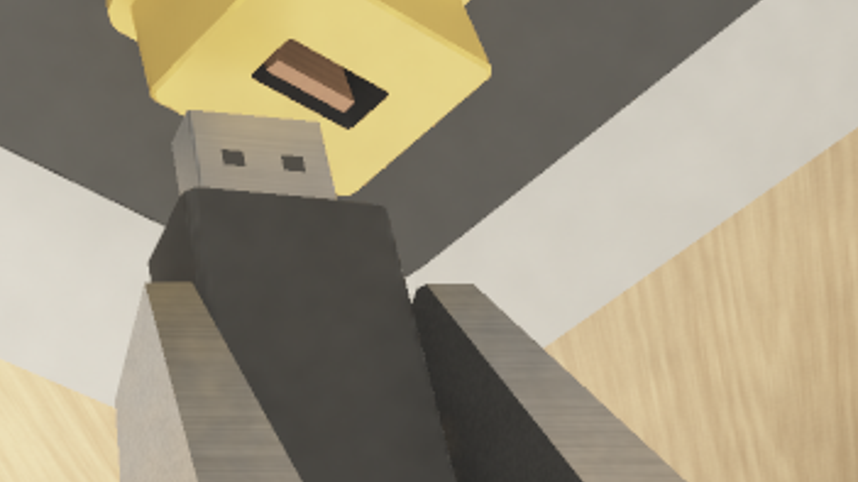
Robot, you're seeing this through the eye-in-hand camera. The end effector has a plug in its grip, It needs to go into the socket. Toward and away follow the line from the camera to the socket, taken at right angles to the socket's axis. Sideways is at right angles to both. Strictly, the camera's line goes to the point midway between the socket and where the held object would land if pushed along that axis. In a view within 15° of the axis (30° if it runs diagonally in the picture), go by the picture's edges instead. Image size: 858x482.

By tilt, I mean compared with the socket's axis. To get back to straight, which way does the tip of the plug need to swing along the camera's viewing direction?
Away from the camera

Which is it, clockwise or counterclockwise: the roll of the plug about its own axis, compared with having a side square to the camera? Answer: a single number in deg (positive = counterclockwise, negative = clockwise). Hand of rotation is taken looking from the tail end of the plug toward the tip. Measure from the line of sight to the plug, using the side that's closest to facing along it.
-28

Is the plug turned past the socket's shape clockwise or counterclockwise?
counterclockwise

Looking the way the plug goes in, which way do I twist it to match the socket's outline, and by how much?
Clockwise, 24°

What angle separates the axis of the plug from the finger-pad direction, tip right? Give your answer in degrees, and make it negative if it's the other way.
3

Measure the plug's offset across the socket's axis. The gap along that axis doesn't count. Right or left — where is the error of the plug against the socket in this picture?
Left

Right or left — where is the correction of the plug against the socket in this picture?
Right

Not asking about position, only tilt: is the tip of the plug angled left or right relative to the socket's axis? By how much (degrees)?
4° right

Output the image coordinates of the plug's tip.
(244, 131)

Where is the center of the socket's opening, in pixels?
(320, 85)

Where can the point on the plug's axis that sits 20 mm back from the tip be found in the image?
(278, 305)

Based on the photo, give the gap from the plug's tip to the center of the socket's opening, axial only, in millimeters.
6.0

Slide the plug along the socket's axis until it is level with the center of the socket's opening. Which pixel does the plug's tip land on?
(232, 89)
